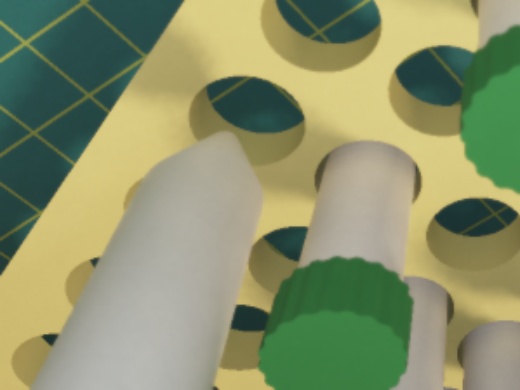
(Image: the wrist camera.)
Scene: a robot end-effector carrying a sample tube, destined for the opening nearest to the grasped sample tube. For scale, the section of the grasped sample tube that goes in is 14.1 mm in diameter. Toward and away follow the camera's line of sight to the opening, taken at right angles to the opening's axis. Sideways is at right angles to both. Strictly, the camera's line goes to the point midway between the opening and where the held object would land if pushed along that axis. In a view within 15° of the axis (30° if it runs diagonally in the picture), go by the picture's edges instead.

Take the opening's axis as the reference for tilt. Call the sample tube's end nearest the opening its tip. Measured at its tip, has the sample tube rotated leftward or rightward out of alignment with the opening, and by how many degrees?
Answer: Leftward, 2°

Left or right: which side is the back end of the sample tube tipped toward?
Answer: Right

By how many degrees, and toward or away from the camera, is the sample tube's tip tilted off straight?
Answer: 7 degrees, away from the camera.

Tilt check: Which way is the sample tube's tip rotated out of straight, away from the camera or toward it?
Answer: The tip is rotated 7° away from the camera.

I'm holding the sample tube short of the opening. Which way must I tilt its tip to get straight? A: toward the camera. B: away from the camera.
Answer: A

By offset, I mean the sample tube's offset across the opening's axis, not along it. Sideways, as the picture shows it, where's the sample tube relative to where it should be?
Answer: Too far left

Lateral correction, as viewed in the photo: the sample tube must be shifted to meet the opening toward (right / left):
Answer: Right

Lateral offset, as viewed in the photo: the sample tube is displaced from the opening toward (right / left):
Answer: Left

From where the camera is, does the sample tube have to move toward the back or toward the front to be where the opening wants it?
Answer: back
